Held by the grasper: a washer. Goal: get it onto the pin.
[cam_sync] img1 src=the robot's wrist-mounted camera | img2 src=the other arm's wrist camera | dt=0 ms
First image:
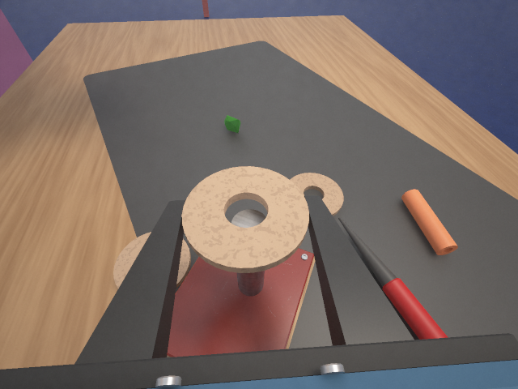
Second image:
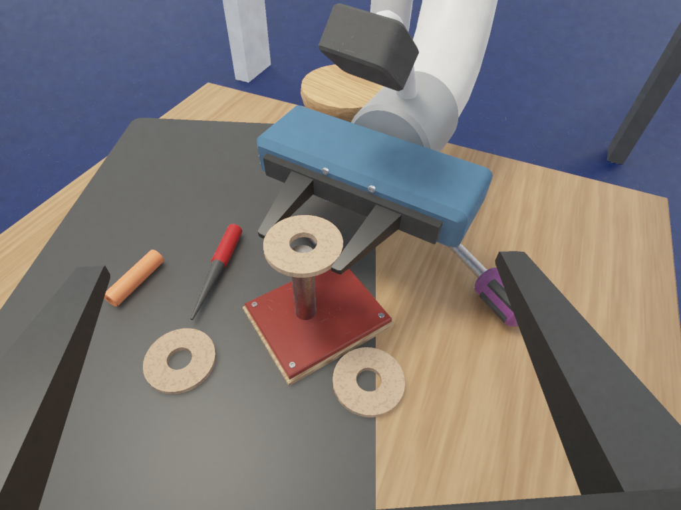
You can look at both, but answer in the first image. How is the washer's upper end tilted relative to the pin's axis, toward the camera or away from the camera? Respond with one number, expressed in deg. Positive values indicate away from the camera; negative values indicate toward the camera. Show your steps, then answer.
If it were straight, the washer would be seen about 36° from end-on
It's seen about 37° from end-on
Its upper end leans 37 - 36 = 1° away from the camera, so its lower end points toward the camera
Answer: 1
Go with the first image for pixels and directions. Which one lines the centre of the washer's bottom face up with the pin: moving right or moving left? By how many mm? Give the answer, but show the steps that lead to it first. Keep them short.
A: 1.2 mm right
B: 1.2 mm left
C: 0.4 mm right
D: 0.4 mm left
Lower end at [246, 215], pin at [249, 223]
Gap along the axis ≈ 6.4 mm
Pushed straight on, it lands at [246, 225]
Its miss has a component of 3.1 px left
Scale that way ≈ 2.48 px/mm
Offset = 3.1 / 2.48 = 1.2 mm
Answer: A
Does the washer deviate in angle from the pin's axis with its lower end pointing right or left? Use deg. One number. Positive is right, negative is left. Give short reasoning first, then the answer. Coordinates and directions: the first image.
Lower end at [246, 215]
10 mm back along its center line: [245, 198]
If it were straight, that would be at [245, 198]
The difference has a component of 0.1 px right
At about 2.83 px/mm, that's 0.1 / 2.83 = 0.0 mm
Its upper end leans asin(0.0 / 10) = 0° that way
Answer: 0
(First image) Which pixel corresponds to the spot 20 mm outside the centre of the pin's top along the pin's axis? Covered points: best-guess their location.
[249, 191]
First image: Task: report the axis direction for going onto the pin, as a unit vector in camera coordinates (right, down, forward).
[-0.02, 0.65, 0.76]
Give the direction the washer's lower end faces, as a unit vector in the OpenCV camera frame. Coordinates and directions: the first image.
[-0.03, 0.65, 0.76]
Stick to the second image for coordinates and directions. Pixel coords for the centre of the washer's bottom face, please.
[303, 247]
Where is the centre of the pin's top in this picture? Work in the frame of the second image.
[301, 254]
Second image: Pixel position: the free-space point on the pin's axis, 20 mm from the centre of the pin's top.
[300, 230]
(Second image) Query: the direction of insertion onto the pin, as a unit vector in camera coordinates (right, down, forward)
[-0.01, 0.66, 0.75]
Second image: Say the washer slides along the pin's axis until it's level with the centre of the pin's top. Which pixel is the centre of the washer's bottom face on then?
[304, 254]
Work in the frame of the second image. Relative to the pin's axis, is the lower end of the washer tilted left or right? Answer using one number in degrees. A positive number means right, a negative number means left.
0
